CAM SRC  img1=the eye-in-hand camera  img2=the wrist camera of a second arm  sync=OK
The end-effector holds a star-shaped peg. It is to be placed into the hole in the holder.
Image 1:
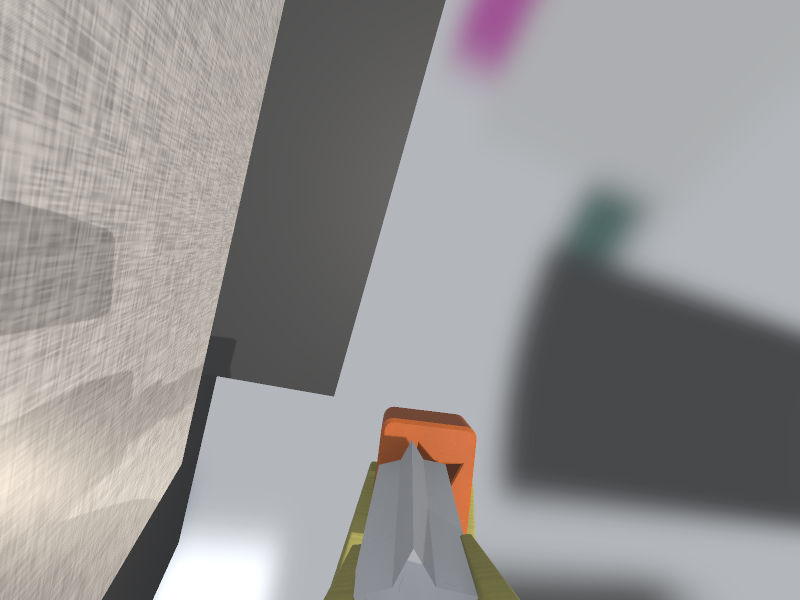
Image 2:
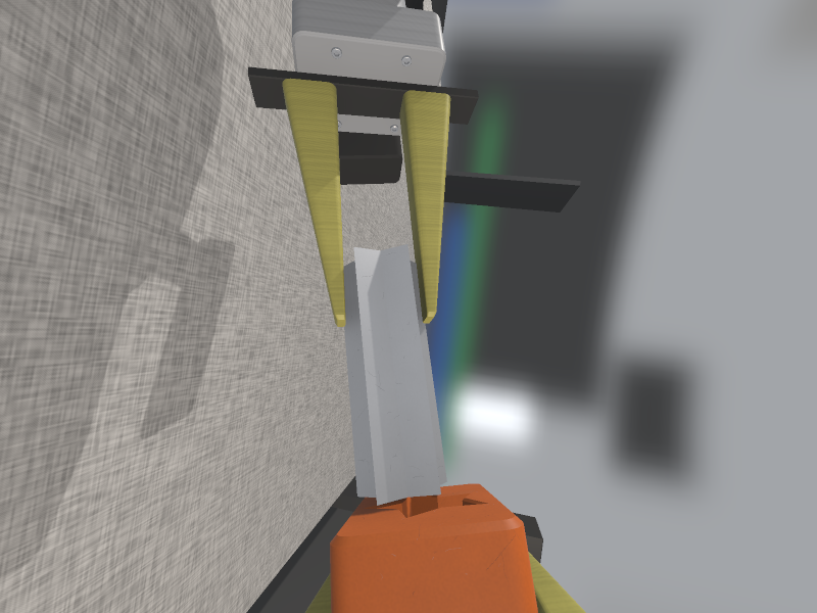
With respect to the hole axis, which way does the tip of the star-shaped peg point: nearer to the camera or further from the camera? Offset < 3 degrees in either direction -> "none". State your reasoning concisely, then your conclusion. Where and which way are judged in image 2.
If it were straight, the star-shaped peg would be seen about 82° from end-on
It's seen about 80° from end-on
Its back end leans 82 - 80 = 2° nearer to the camera, so its tip points further from the camera
So: none
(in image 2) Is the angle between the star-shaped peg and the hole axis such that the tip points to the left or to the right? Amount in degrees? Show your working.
Tip at [404, 491]
50 mm back along its center line: [390, 364]
If it were straight, that would be at [394, 364]
The difference has a component of 3.8 px to the left
At about 2.35 px/mm, that's 3.8 / 2.35 = 1.6 mm
Its back end leans asin(1.6 / 50) = 2° that way, so its tip points to the right
So: 2 degrees right
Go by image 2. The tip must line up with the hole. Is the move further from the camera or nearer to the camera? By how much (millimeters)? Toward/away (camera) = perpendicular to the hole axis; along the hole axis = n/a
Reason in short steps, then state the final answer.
Image 2: tip at [404, 491], hole at [428, 501]
Image 1: tip at [412, 475], hole at [426, 485]
Let g be the gap along the axis, d the offset away from image 2's camera, and s the offset to the right in image 2
s ≈ -8.6 mm
In image 2 it looks 4.2 mm out along the axis: 0.99 g + 0.17 d = 4.2
In image 1 it looks -6.2 mm out along the axis: 0.37 g - 0.89 d + 0.28 s = -6.2
Solving: g = 3.3 mm, d = 5.6 mm
So: 5.6 mm nearer
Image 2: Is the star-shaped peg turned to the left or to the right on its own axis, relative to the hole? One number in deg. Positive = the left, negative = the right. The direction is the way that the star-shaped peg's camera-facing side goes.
10
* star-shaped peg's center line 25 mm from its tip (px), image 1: [412, 497]
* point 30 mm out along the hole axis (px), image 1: [431, 511]
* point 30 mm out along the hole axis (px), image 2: [420, 418]
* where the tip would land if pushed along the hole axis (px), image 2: [405, 501]
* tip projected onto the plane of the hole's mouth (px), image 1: [412, 473]
